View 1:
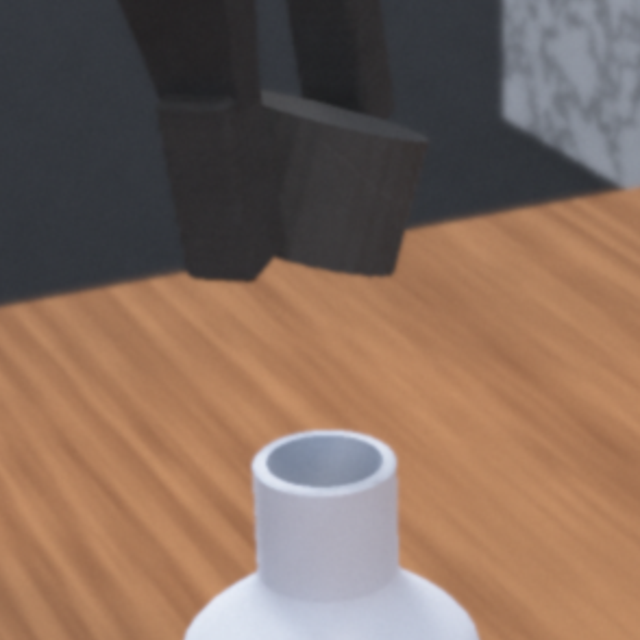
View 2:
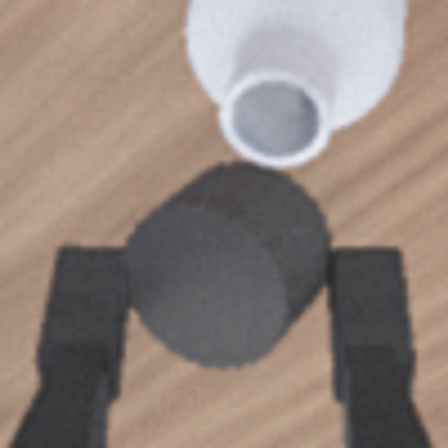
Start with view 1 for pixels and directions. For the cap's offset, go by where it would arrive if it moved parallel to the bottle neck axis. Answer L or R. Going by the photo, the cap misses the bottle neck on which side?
L

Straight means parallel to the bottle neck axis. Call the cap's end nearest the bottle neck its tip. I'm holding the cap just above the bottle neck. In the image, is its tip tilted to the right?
No

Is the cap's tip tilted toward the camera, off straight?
Yes.

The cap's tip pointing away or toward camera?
toward

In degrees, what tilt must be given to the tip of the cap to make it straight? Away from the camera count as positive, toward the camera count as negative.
+12.2°
